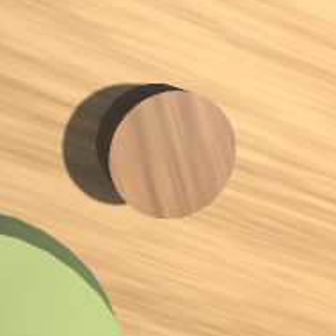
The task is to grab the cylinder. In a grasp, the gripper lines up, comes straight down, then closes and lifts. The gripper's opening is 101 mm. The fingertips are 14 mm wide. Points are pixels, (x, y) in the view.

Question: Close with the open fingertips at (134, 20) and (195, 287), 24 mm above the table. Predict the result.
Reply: It's held firmly, and lifts cleanly.
